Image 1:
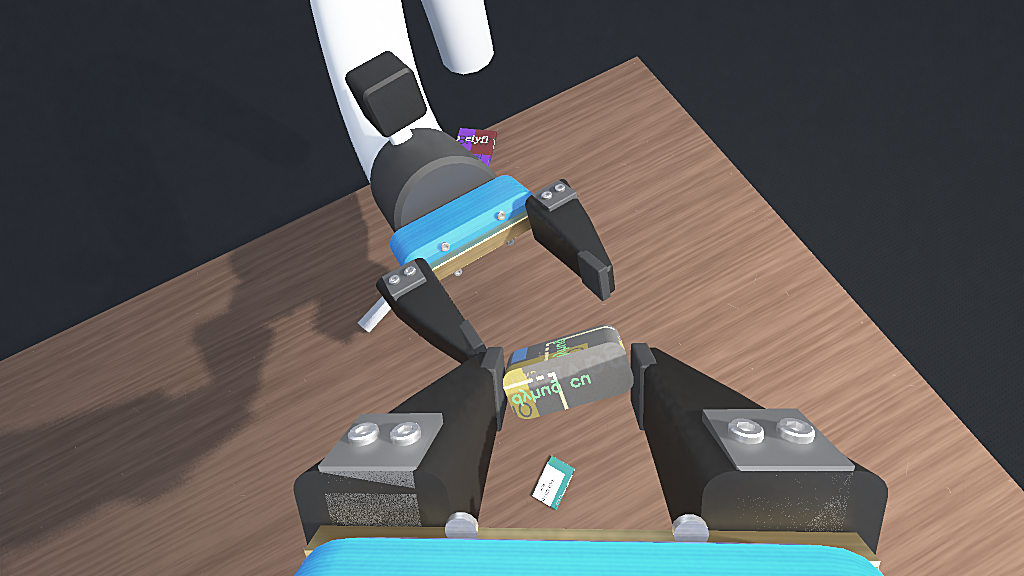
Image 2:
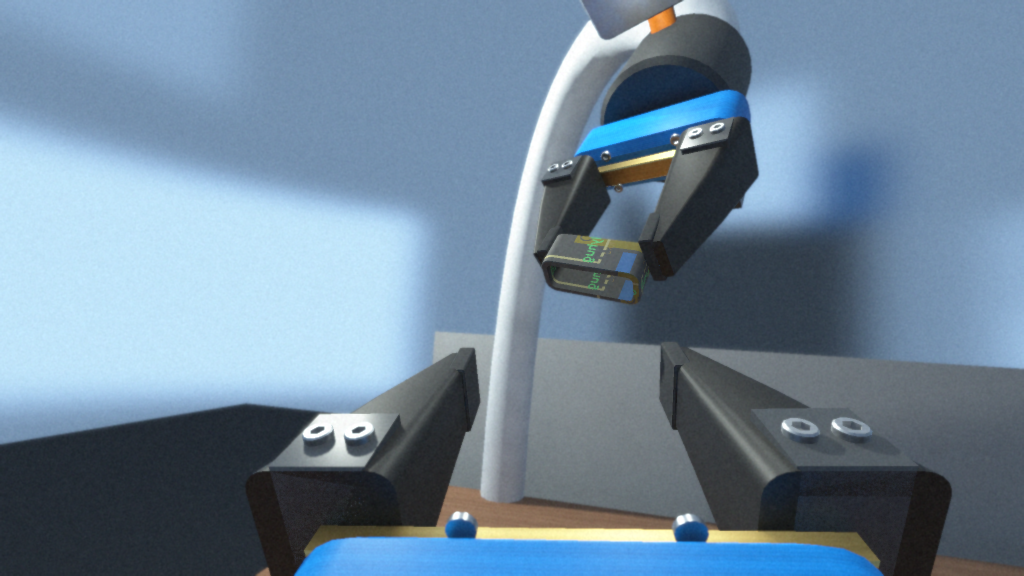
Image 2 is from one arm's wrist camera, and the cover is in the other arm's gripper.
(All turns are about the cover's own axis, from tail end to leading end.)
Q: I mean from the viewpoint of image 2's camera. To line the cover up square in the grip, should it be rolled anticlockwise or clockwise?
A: Anticlockwise
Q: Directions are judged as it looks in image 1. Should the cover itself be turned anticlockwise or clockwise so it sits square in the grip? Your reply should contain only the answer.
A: Clockwise
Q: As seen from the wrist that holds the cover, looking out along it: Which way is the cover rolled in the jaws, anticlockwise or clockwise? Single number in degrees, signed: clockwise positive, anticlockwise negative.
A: -16
